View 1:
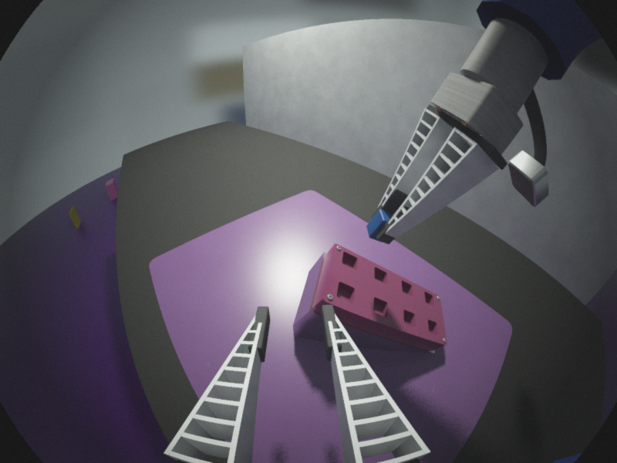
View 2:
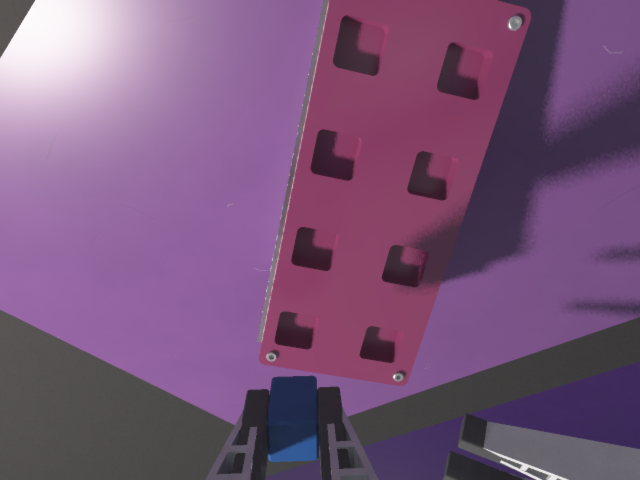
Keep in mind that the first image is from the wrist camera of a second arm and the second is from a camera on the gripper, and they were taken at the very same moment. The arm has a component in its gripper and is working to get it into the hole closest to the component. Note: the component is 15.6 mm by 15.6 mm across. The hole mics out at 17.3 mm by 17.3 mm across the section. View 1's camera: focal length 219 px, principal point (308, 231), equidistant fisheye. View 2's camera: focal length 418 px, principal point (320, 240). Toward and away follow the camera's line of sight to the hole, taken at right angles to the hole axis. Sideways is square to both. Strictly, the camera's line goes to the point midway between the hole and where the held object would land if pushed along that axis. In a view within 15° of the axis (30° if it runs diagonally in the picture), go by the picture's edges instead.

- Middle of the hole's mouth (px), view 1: (350, 260)
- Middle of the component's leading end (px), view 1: (374, 234)
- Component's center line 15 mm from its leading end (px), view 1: (384, 223)
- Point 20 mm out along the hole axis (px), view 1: (361, 248)
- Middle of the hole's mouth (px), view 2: (296, 330)
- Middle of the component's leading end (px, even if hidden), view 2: (294, 393)
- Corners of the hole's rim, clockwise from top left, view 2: (280, 310), (319, 317), (311, 350), (273, 344)
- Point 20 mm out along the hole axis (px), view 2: (295, 357)
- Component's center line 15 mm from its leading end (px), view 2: (293, 425)
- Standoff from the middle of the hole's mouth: 41.1 mm
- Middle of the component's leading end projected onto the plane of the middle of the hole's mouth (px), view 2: (296, 330)
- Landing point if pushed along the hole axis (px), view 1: (350, 260)
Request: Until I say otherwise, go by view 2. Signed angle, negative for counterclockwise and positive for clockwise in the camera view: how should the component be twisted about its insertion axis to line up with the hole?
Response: 13°
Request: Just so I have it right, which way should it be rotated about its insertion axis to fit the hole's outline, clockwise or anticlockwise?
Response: Clockwise
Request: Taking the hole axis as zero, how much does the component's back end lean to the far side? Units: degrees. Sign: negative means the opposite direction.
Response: 0
